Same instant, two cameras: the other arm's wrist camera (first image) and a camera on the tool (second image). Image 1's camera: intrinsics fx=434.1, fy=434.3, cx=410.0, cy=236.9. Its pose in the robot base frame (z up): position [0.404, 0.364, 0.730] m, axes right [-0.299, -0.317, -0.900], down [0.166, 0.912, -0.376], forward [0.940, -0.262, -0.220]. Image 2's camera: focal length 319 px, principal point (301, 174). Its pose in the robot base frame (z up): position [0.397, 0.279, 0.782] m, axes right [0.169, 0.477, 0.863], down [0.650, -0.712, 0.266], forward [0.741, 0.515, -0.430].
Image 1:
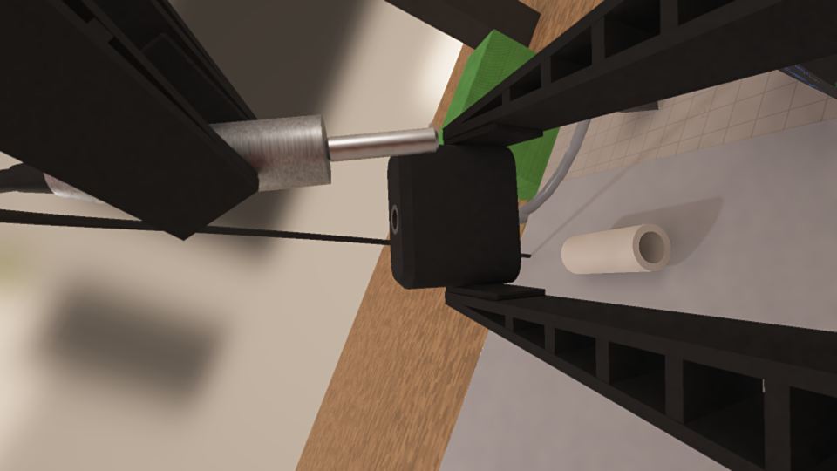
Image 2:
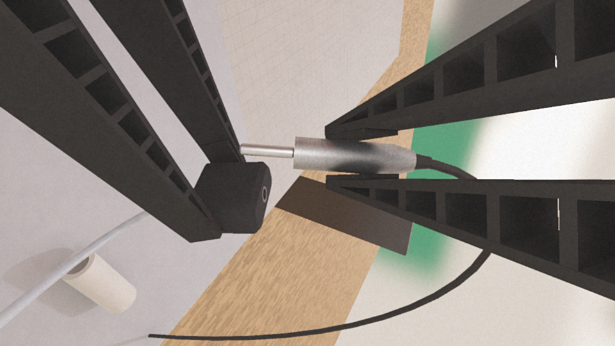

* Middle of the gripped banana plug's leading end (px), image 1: (437, 139)
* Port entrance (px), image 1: (394, 219)
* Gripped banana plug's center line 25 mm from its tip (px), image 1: (282, 154)
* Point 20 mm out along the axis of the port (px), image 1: (307, 221)
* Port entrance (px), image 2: (264, 194)
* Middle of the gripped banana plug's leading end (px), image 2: (240, 148)
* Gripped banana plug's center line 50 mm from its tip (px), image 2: (388, 159)
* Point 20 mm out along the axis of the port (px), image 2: (311, 193)
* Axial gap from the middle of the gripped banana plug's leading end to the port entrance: 0.4 mm
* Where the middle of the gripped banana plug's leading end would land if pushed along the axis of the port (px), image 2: (239, 148)
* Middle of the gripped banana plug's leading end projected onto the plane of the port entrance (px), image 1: (439, 139)
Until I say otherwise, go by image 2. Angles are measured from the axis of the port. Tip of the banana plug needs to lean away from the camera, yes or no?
Yes
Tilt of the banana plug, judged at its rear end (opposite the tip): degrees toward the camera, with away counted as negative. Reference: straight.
-11°
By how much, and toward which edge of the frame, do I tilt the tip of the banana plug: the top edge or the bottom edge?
5° toward the bottom edge
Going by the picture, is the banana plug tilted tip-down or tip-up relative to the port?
tip-up
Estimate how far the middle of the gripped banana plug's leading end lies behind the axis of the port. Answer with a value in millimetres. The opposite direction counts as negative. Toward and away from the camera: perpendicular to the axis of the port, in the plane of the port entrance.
-29.5
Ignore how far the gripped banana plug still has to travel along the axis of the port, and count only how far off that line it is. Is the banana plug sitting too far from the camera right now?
No
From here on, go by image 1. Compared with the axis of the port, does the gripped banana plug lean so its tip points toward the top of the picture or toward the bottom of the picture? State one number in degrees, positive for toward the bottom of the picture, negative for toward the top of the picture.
-6
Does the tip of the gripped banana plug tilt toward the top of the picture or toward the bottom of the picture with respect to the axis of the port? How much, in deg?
Up, 6°
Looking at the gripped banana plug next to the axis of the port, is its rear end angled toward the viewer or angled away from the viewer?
Away
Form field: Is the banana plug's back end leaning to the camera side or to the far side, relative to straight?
The back end leans 10° to the far side.
